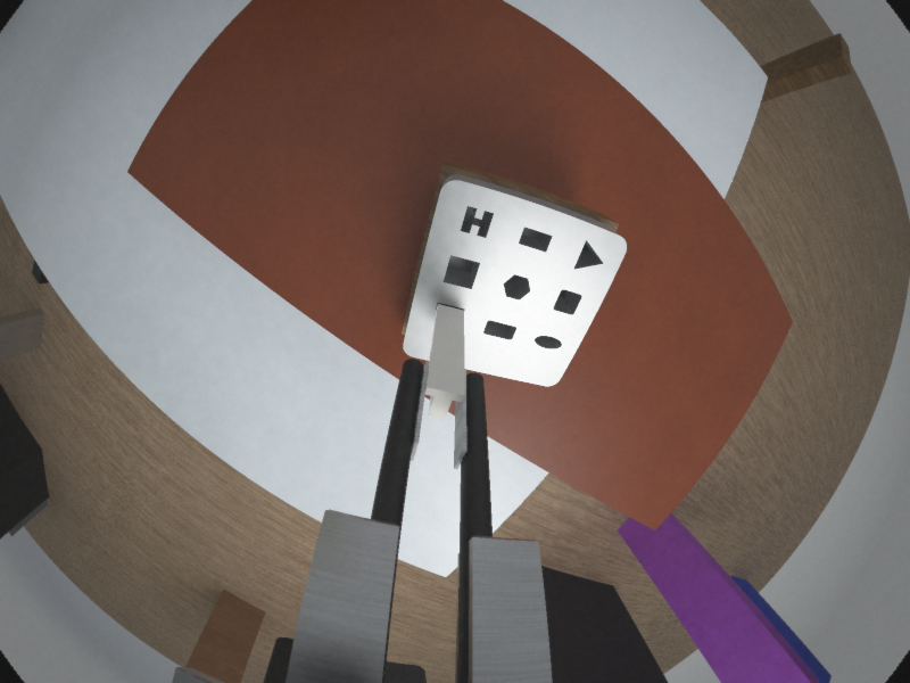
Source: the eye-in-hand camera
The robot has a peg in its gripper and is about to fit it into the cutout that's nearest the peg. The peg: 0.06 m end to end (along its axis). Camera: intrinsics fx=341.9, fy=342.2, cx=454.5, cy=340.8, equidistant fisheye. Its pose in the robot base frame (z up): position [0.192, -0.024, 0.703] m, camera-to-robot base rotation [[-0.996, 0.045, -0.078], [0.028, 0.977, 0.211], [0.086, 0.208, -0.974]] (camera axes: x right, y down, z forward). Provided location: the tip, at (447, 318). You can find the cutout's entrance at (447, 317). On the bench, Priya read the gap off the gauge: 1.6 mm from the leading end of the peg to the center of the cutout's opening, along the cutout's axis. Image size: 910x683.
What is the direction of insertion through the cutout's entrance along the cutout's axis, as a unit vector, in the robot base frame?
[-0.11, -0.37, -0.92]

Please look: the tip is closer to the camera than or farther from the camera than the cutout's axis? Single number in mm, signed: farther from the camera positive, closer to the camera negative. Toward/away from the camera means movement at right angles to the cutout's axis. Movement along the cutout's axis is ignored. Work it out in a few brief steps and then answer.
Tip at (447, 318), cutout at (447, 317)
Gap along the axis ≈ 1.6 mm
Pushed straight in, it lands at (447, 317)
Its miss has a component of 0.5 px closer to the camera
Scale that way ≈ 1.73 px/mm
Offset = 0.5 / 1.73 = 0.3 mm
=> -0.3

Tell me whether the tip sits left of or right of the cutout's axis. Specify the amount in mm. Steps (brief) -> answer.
Tip at (447, 318), cutout at (447, 317)
Gap along the axis ≈ 1.6 mm
Pushed straight in, it lands at (447, 317)
Its miss has a component of 0.1 px left
Scale that way ≈ 2.0 px/mm
Offset = 0.1 / 2.0 = 0.0 mm
=> 0.0 mm

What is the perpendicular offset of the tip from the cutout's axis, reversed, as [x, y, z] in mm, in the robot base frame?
[0.0, 0.3, -0.1]

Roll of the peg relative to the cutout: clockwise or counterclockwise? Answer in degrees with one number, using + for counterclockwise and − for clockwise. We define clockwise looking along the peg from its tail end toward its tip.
0

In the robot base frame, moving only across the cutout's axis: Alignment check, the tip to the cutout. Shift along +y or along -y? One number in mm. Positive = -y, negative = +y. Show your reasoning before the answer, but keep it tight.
Move right ≈ 0.0 mm, along [-0.99, 0.10, 0.07]
Move farther from the camera ≈ 0.3 mm, along [0.06, 0.92, -0.38]
y: 0.0 × 0.1 + 0.3 × 0.92 = 0.3 mm
=> -0.3
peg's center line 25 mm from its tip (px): (445, 347)
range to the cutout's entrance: 17.1 cm
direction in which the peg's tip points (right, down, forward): [0.02, -0.56, 0.83]
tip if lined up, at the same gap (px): (447, 319)
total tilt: 0°
